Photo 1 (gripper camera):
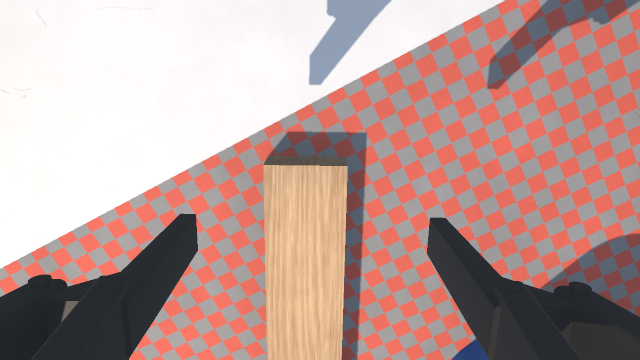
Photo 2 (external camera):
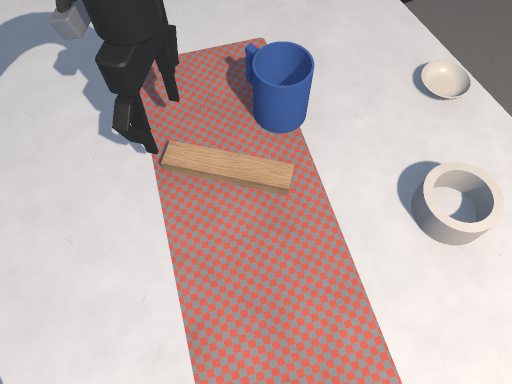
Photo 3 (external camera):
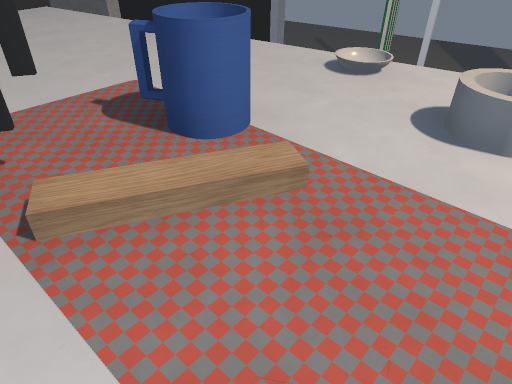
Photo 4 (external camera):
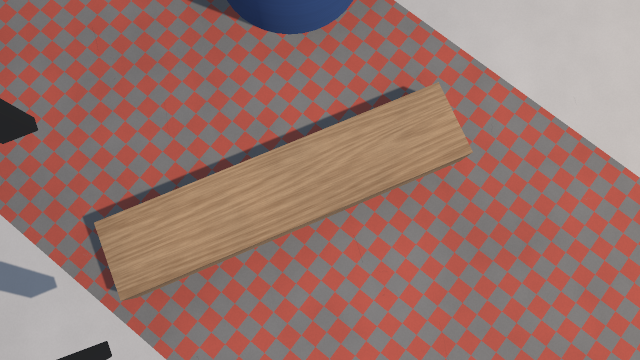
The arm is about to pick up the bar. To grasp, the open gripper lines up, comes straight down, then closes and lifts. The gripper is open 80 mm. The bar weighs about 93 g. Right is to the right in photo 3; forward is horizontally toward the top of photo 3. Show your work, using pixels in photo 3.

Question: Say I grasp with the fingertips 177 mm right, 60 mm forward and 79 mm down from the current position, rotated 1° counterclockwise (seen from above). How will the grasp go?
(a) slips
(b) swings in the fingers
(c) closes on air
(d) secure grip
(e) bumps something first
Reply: Open fingertips: (288, 145) and (332, 194)
Their height above the table: 4 mm
Way in: clear.
Between the pads: nothing. They close 4 mm to the side of it.
Answer: c
